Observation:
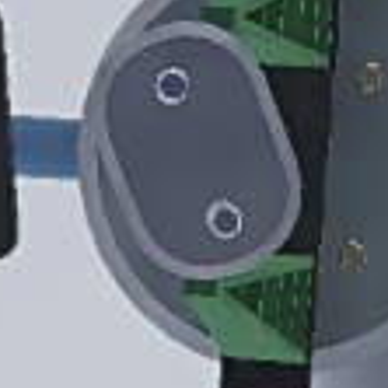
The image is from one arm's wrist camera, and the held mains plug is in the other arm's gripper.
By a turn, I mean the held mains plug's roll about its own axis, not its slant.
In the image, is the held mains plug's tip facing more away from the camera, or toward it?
toward

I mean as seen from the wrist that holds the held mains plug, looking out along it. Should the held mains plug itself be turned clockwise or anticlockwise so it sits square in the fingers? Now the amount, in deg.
26 degrees anticlockwise
